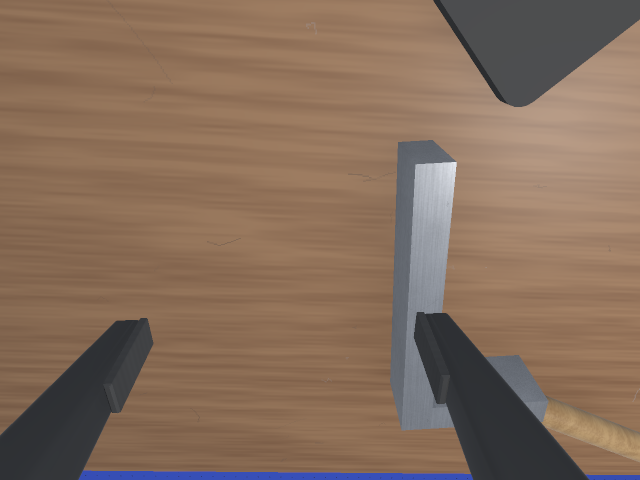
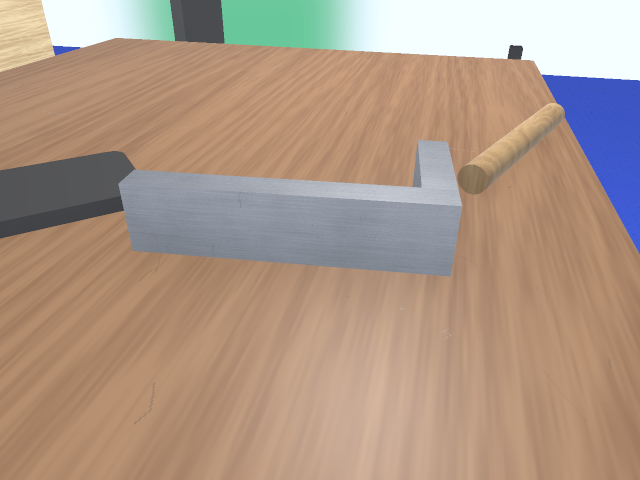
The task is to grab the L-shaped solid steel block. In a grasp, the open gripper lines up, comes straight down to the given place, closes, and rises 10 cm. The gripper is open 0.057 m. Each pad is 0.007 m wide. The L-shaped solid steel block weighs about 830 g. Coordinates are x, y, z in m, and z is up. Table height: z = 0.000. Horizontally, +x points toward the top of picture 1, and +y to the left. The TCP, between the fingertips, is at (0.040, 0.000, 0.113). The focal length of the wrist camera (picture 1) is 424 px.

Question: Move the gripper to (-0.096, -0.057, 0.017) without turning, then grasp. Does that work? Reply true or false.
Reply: false

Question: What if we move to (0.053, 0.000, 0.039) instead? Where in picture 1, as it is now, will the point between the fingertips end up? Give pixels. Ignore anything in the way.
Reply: (292, 167)

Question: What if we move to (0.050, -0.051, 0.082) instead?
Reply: (473, 221)

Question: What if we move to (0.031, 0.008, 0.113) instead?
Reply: (248, 358)

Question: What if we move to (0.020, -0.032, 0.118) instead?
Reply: (424, 405)

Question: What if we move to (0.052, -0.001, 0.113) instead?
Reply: (284, 278)

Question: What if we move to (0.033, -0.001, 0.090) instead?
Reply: (292, 292)

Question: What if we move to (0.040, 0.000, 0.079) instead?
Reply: (289, 251)
